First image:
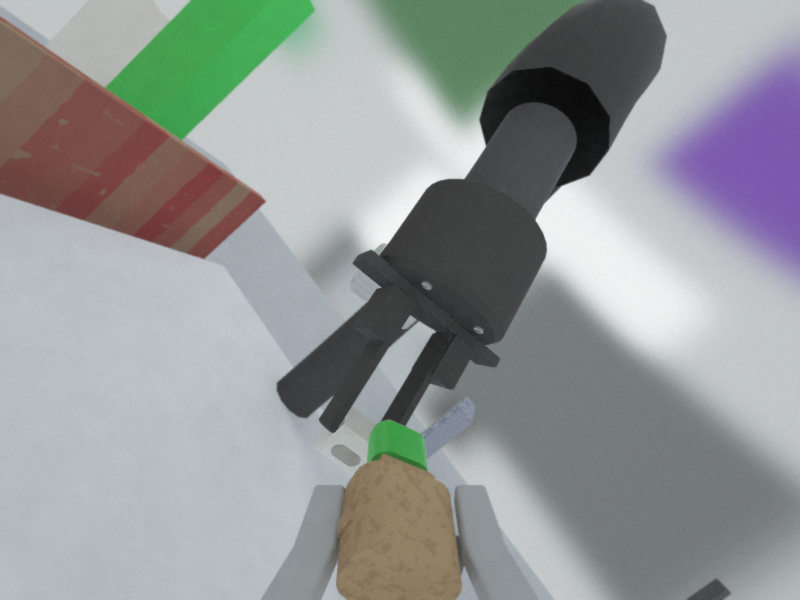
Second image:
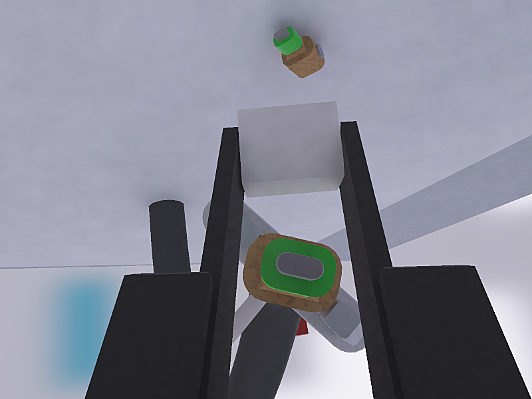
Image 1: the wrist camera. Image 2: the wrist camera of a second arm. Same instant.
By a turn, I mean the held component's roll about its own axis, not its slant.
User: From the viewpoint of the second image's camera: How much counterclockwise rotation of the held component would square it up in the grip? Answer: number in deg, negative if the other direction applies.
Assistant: -29
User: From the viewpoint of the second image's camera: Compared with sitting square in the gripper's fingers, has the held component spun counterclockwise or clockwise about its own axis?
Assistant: Counterclockwise
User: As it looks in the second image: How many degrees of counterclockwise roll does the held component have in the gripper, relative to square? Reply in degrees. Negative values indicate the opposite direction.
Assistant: 29
